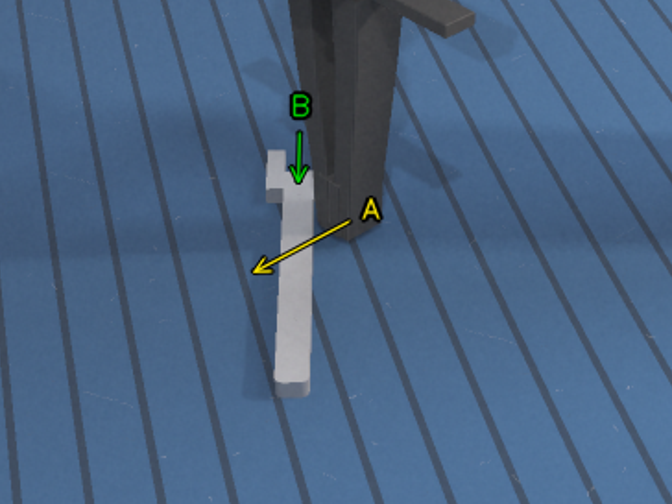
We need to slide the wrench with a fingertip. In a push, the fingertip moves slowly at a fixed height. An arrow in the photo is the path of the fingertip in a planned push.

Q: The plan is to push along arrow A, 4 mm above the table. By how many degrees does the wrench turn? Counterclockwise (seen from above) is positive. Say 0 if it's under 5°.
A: 22
